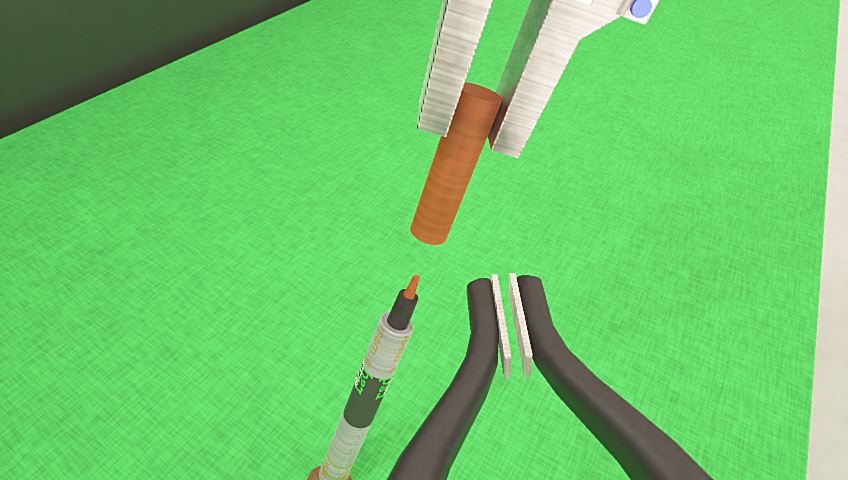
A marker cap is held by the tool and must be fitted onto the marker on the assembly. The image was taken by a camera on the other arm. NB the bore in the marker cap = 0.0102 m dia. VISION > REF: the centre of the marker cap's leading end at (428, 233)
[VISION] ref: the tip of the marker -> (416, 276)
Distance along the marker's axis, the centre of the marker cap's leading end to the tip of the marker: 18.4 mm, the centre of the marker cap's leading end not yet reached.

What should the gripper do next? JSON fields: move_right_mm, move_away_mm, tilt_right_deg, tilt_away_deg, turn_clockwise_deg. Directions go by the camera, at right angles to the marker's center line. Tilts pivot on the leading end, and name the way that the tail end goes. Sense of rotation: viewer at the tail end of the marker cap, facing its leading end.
{"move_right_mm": 2.2, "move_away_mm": -0.3, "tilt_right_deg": 2, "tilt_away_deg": 6, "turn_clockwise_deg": 0}
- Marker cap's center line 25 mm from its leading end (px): (450, 173)
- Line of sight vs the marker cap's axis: 57°
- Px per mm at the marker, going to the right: 2.7
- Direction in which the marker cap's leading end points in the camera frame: [-0.28, 0.78, 0.56]
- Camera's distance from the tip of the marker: 17.5 cm
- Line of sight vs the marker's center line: 58°
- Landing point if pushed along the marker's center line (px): (411, 274)
